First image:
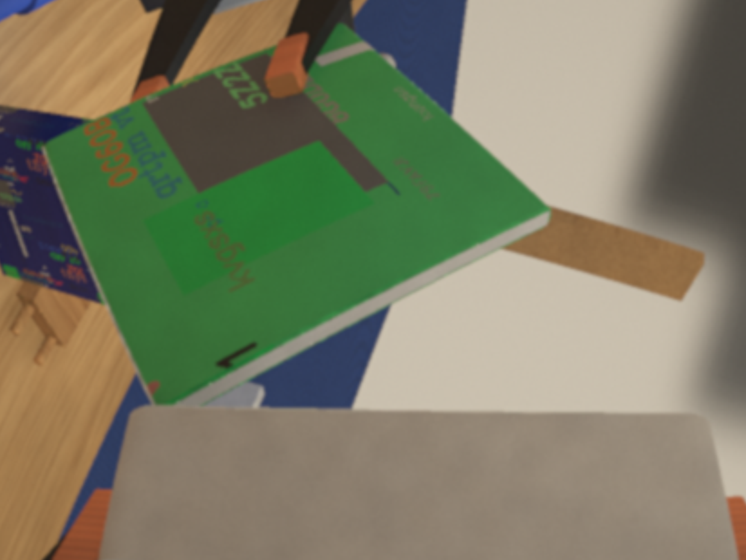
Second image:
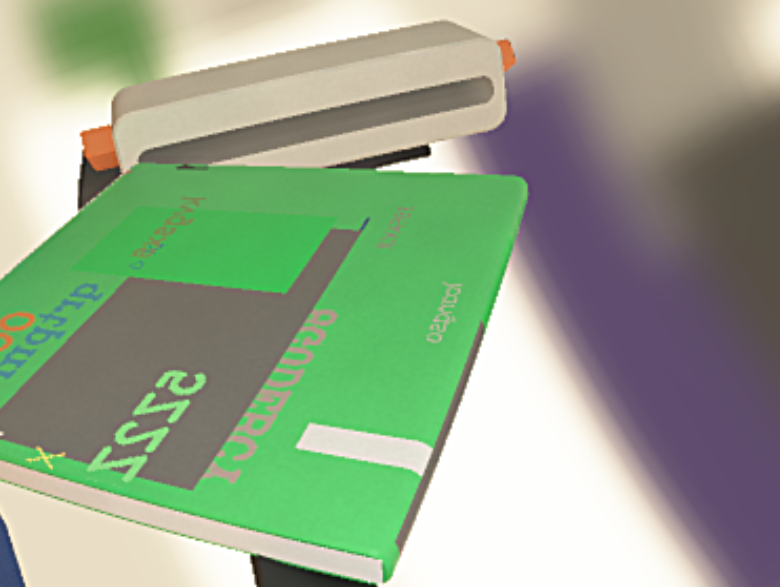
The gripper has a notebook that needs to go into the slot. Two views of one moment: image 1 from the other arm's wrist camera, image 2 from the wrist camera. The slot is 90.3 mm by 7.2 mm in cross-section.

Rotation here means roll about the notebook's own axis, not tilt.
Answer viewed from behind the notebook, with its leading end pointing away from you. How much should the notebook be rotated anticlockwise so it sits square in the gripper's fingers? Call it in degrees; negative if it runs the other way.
-18
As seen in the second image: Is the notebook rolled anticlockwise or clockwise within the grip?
Anticlockwise
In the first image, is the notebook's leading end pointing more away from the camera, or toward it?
Toward
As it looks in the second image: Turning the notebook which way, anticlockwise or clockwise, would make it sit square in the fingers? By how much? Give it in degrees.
18 degrees clockwise
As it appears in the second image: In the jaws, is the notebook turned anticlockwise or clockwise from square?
Anticlockwise
